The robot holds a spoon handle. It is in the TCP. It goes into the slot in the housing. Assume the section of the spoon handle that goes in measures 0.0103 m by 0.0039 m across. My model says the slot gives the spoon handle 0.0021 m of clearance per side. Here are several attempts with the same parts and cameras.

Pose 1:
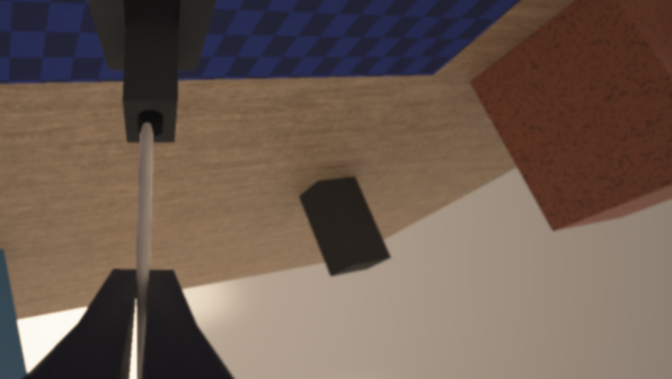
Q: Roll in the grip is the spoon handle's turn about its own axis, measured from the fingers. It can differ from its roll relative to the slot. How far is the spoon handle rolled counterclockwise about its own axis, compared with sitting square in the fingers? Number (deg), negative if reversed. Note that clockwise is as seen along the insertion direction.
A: 0.0

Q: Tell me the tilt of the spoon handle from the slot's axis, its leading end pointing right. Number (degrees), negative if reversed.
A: 0.1

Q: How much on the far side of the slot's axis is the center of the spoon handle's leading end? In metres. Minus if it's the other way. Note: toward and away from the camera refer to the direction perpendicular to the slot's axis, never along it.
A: 0.0017

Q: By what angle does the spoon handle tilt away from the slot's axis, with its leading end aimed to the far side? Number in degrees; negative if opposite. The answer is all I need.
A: 0.0

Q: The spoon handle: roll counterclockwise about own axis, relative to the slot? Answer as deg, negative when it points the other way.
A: 0.0
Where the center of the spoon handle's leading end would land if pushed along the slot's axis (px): [147, 127]

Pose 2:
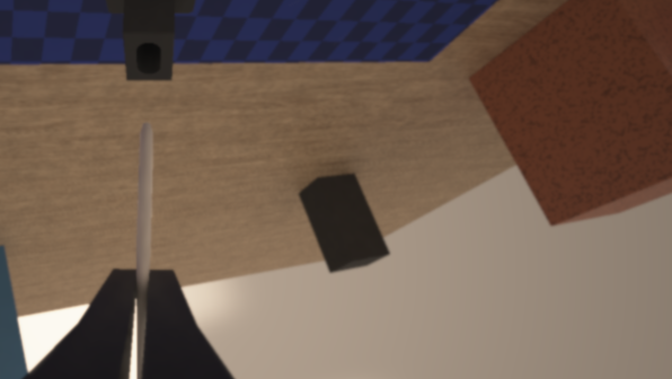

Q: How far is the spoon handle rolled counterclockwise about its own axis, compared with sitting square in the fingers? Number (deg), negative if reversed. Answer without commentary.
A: 0.0

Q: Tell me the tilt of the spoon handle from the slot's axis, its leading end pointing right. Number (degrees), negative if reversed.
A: 0.0

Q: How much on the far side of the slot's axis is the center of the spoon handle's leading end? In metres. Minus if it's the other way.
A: 0.0000

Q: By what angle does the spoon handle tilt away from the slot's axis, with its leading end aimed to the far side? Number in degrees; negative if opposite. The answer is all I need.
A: 0.0

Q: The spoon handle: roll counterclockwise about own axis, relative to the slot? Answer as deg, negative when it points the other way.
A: 0.0
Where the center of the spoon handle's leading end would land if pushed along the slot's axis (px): [148, 59]

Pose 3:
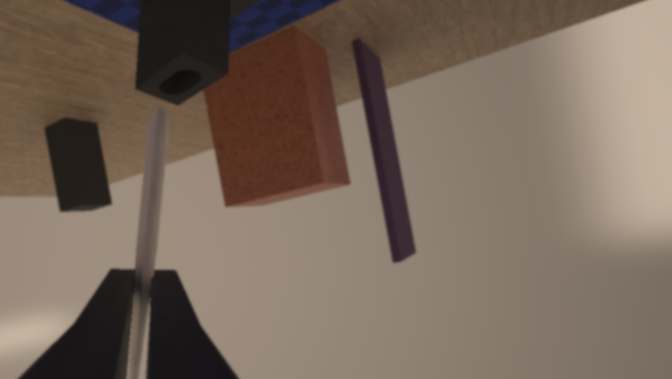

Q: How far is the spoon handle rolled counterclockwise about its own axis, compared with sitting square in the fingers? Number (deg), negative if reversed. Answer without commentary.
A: -19.1

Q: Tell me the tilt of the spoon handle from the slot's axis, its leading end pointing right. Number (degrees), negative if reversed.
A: 2.7

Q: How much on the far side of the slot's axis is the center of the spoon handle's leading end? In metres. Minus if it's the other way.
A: 0.0002

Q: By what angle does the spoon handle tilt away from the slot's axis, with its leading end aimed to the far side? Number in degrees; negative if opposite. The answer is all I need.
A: -11.0

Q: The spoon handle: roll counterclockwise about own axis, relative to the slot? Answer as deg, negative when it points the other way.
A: 14.8
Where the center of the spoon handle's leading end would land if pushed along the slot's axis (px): [161, 82]

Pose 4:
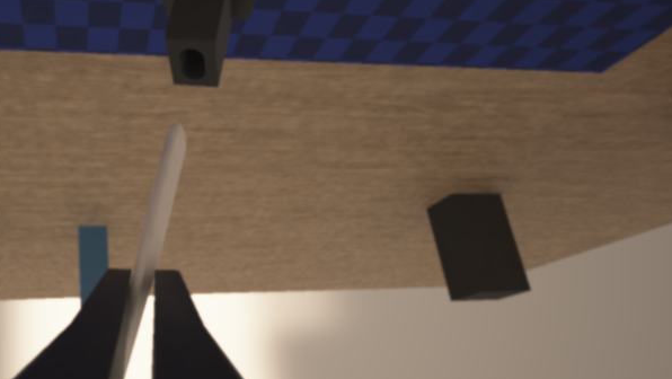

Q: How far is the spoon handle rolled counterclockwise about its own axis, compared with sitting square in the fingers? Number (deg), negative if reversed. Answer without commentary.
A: 21.8

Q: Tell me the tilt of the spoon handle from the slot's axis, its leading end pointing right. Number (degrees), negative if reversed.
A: 0.9

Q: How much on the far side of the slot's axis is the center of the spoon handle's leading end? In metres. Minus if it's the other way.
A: -0.0037

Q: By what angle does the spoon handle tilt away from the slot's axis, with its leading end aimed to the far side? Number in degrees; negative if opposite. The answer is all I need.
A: -0.2

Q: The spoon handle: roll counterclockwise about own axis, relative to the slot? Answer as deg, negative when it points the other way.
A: 12.2
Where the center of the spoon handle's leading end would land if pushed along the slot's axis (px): [195, 57]

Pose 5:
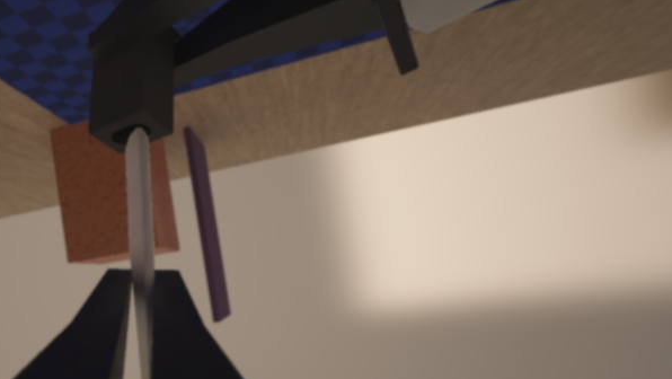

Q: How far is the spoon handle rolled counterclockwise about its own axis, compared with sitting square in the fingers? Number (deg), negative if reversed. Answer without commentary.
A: -31.4

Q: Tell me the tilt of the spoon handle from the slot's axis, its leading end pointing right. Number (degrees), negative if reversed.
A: -3.9

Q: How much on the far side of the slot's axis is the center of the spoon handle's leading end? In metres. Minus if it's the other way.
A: -0.0015

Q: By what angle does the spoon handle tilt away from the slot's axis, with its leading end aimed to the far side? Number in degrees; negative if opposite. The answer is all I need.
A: 4.0

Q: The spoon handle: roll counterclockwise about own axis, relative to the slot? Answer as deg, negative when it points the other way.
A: 22.5
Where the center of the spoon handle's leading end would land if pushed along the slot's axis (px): [136, 132]

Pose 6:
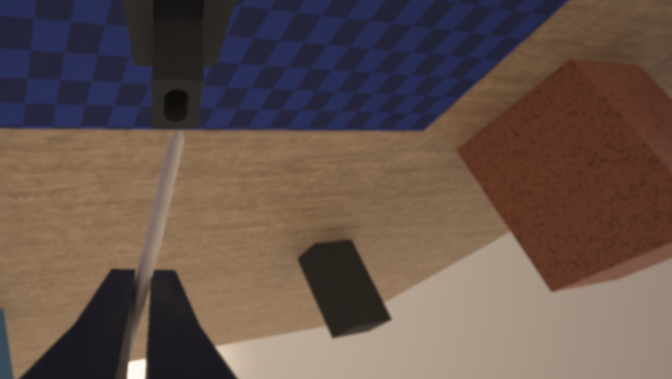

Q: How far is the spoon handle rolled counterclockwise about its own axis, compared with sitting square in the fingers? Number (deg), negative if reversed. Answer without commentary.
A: -14.2

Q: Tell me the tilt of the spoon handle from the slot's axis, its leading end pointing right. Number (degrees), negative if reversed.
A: 11.0

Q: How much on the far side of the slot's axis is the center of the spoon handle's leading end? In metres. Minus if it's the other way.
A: 0.0001

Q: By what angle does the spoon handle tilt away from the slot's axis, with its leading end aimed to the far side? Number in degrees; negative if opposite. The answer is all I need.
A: -3.3

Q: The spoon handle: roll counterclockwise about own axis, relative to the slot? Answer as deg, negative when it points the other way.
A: -14.5
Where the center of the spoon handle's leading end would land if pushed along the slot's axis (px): [177, 106]

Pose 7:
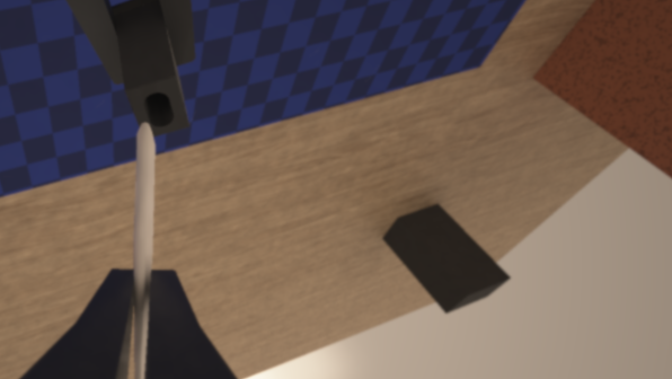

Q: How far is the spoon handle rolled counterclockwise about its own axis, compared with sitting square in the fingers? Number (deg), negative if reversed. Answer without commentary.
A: 12.9

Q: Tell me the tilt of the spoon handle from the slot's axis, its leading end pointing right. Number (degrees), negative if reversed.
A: 9.4

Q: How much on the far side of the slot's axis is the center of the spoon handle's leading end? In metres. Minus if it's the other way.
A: 0.0005

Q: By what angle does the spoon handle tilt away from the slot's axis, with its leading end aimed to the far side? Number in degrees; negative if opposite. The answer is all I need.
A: -10.7

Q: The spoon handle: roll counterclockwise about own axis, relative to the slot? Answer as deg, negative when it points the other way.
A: -0.7
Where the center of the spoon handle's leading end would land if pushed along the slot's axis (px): [144, 114]

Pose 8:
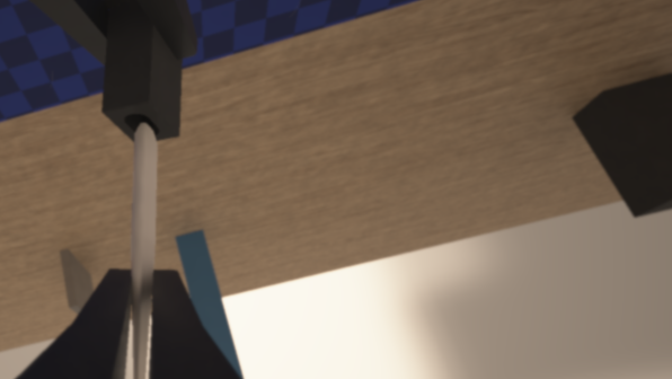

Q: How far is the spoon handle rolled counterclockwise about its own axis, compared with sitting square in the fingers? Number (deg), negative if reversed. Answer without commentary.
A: 27.3

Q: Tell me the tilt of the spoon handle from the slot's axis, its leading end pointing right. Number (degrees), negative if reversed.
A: -1.2

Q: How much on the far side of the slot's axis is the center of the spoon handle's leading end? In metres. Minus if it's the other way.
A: 0.0008

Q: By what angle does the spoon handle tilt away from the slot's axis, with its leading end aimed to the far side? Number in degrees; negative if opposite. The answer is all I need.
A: 4.1

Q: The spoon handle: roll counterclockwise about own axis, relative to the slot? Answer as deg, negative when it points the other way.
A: 1.9
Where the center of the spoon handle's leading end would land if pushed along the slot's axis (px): [146, 127]
